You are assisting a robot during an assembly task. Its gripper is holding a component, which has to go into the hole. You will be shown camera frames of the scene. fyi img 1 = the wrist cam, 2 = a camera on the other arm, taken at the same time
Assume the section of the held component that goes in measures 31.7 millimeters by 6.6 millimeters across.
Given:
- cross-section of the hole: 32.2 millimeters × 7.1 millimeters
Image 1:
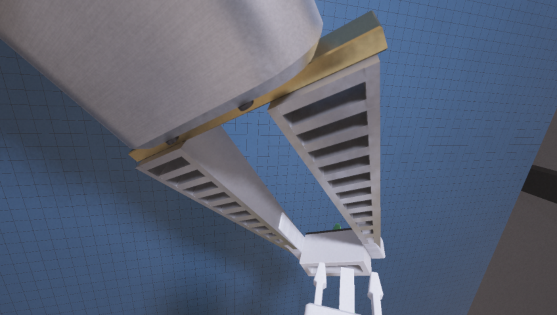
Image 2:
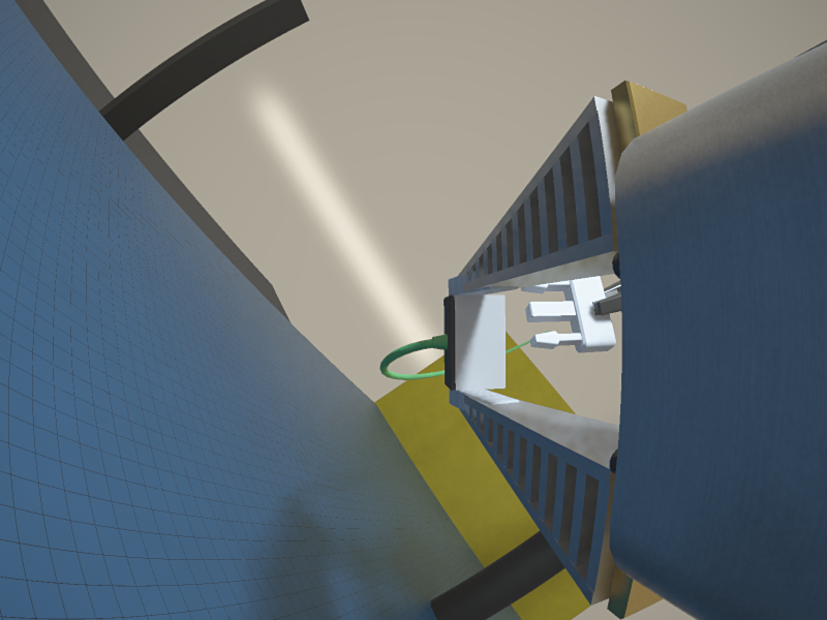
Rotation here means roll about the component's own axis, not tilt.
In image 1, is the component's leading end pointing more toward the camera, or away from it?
Away

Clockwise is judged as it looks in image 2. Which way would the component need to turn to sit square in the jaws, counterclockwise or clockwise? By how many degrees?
27 degrees clockwise
